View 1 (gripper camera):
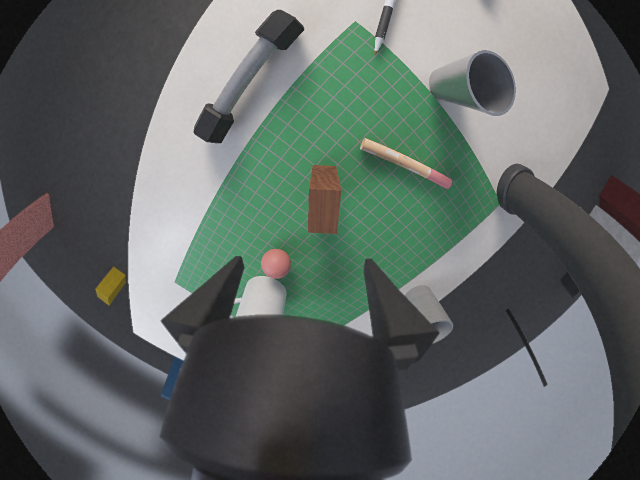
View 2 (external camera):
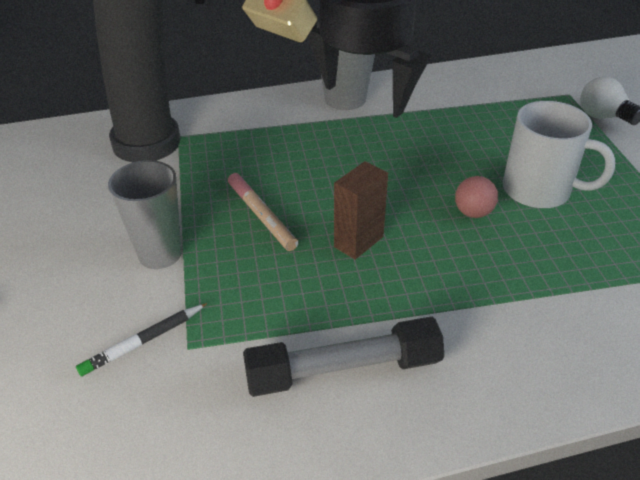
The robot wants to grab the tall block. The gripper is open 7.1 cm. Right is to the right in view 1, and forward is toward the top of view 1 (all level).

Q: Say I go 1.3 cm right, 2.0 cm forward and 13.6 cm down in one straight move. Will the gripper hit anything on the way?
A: No.
